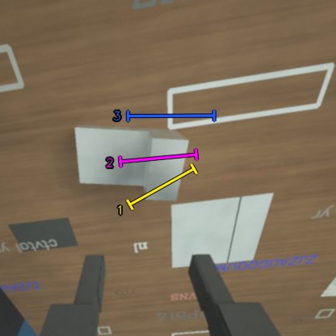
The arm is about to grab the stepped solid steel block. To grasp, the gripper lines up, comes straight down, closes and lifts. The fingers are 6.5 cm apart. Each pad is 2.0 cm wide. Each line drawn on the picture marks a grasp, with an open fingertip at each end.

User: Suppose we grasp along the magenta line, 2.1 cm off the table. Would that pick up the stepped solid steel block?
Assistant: Yes.
